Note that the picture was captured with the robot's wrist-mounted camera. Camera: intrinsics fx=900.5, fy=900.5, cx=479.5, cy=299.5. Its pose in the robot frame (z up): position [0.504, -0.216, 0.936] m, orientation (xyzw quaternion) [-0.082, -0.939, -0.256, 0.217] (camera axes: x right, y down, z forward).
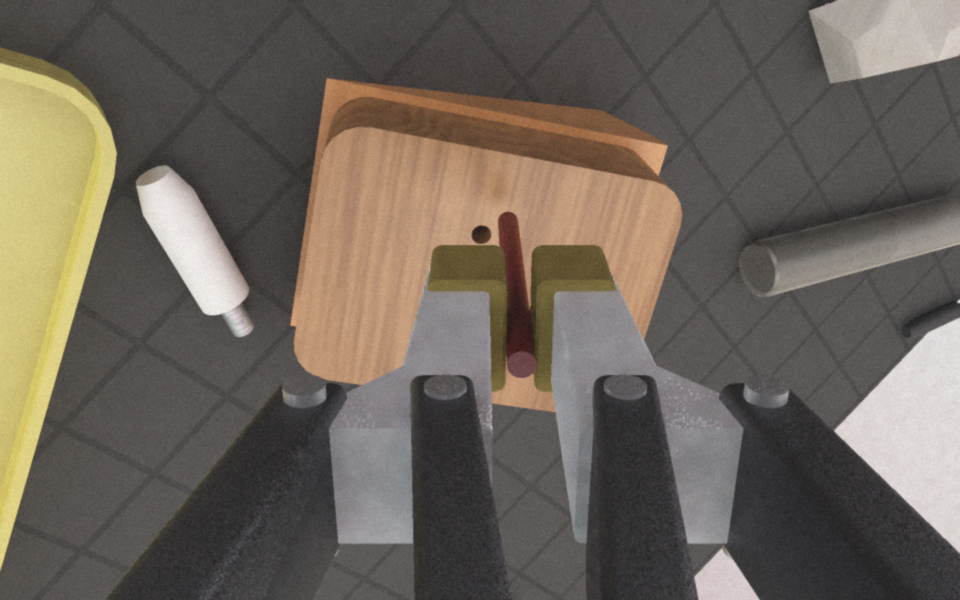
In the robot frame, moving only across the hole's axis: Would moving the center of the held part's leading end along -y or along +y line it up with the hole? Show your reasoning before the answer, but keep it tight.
Move right ≈ -6.2 mm, along [-0.92, -0.23, 0.33]
Move to the far side ≈ 4.6 mm, along [-0.18, 0.97, 0.18]
y: -6.2 × -0.23 + 4.6 × 0.97 = 5.9 mm
Final answer: +y

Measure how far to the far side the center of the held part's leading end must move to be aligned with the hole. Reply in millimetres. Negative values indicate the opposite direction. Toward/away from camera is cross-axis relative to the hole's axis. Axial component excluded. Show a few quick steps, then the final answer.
Tip at [507, 221], hole at [481, 234]
Gap along the axis ≈ 9.0 mm
Pushed straight in, it lands at [503, 207]
Its miss has a component of 19.7 px to the near side
Scale that way ≈ 4.3 px/mm
Offset = 19.7 / 4.3 = 4.6 mm
Final answer: 4.6

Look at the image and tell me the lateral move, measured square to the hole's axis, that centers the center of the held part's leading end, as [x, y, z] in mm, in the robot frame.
[4.9, 5.9, -1.2]

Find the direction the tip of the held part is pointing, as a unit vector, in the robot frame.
[-0.44, 0.14, -0.89]

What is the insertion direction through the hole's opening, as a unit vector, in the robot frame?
[-0.36, 0.11, -0.93]

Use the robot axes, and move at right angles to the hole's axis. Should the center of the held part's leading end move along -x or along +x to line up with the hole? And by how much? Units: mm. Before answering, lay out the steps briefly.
Move right ≈ -6.2 mm, along [-0.92, -0.23, 0.33]
Move to the far side ≈ 4.6 mm, along [-0.18, 0.97, 0.18]
x: -6.2 × -0.92 + 4.6 × -0.18 = 4.9 mm
Final answer: +x, 4.9 mm

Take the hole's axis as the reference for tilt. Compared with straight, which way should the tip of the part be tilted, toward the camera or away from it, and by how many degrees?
Toward the camera, 3°

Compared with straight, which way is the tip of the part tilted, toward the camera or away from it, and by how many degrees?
Away from the camera, 3°

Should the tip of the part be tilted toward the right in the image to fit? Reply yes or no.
no

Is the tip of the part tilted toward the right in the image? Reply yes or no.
yes

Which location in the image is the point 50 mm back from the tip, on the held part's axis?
[517, 319]

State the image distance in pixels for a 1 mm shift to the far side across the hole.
4.3

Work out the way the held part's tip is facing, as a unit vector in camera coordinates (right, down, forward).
[0.00, -0.39, 0.92]

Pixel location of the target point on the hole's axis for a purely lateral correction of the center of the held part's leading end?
[485, 249]
